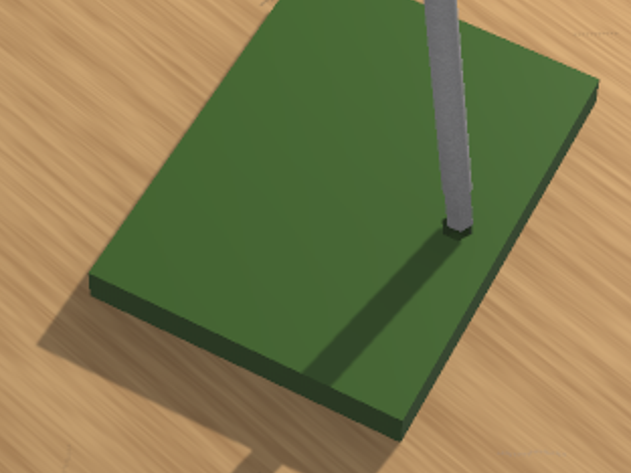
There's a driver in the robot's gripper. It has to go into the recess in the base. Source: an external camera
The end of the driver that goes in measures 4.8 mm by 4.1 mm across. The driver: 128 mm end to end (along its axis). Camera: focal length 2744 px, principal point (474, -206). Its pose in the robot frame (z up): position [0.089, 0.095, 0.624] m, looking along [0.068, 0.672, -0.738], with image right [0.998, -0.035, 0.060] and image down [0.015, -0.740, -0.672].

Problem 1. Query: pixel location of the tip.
(459, 219)

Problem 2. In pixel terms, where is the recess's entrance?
(457, 226)

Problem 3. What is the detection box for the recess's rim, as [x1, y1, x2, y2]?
[442, 213, 472, 240]

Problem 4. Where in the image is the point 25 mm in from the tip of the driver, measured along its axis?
(452, 136)

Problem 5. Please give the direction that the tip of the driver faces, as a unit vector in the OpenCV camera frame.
[0.04, 0.63, 0.77]

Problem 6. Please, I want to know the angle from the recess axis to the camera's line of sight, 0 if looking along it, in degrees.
34

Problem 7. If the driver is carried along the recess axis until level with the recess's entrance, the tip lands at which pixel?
(459, 224)

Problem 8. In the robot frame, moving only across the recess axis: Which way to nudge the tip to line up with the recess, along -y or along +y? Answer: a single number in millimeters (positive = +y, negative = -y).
-0.4

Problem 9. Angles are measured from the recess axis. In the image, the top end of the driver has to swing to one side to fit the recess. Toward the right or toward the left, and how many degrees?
Toward the right, 6°

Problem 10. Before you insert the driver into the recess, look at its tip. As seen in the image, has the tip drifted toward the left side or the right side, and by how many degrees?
The right side, 6 degrees

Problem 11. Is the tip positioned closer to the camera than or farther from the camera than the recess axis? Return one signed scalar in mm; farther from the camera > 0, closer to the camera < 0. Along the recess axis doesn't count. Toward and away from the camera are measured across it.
0.4

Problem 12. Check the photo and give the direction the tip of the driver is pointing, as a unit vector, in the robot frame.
[0.10, 0.05, -0.99]

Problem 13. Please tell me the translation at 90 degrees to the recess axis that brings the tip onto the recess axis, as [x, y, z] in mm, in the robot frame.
[-0.4, -0.4, 0.0]

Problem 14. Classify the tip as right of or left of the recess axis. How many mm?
0.3 mm right

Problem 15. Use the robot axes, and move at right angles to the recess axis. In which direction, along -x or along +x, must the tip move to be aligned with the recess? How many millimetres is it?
0.4 mm -x

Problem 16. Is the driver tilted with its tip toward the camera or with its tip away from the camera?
It's tilted 3° with its tip away from the camera.

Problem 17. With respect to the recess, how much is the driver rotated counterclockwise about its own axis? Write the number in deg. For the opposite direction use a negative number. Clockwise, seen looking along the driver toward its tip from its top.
0

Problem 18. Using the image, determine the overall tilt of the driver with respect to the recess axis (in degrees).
7
